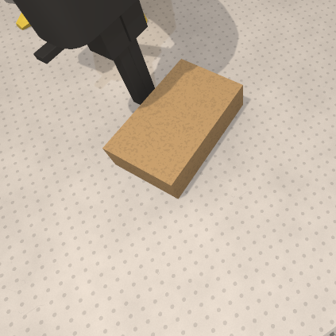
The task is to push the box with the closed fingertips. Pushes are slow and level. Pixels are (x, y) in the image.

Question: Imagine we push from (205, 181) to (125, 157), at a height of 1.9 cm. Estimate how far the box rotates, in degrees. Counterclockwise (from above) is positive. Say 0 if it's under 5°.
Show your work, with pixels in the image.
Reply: In the image, it goes mostly left.
The center of mass is at (179, 124).
The push's line passes below the center of mass.
Pushing left, below the center of mass, turns it clockwise.
Answer: -41
